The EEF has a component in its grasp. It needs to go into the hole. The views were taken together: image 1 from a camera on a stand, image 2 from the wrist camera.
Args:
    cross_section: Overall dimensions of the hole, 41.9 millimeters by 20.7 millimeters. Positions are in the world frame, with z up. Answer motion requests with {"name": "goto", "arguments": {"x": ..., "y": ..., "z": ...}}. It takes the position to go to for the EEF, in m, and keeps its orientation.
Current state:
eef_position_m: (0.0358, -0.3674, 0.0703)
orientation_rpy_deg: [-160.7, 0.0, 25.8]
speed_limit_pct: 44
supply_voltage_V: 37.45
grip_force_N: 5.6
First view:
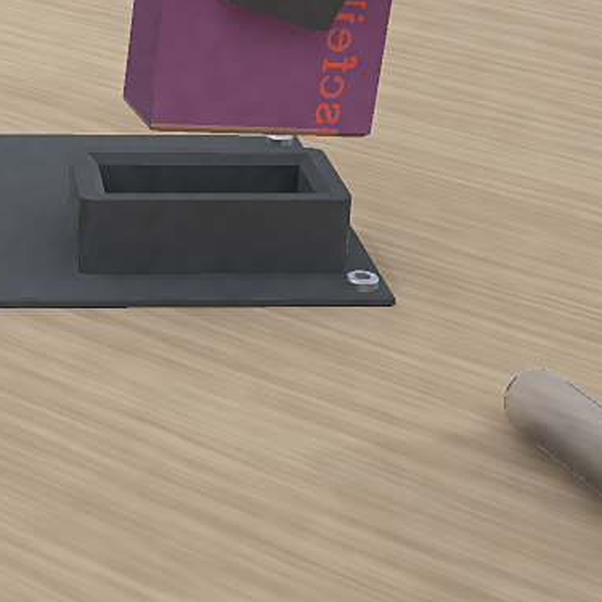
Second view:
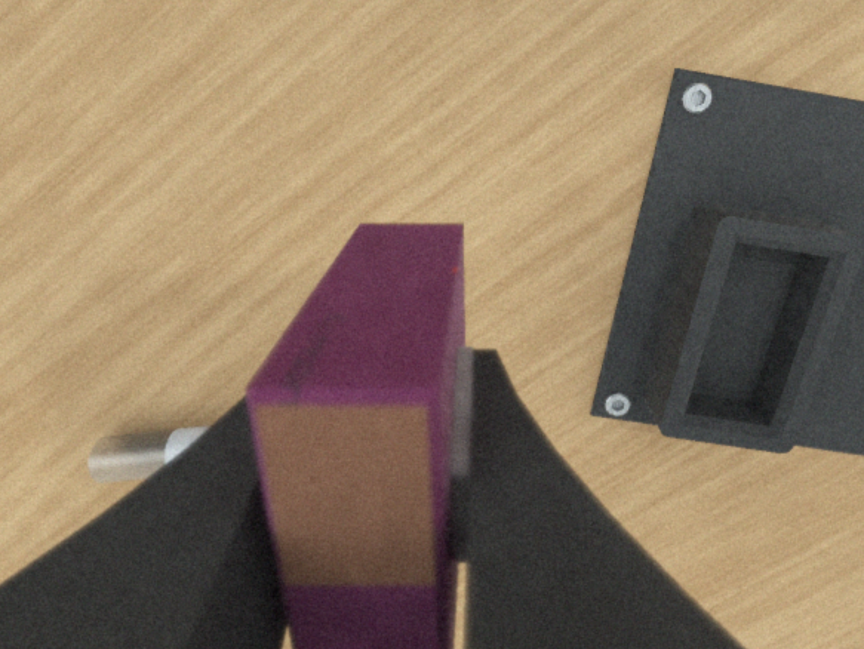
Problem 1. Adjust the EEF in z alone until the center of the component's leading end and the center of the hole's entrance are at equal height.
{"name": "goto", "arguments": {"x": 0.0358, "y": -0.3674, "z": 0.0371}}

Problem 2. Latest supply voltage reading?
37.45 V

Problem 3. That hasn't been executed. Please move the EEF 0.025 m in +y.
{"name": "goto", "arguments": {"x": 0.0358, "y": -0.3424, "z": 0.0703}}
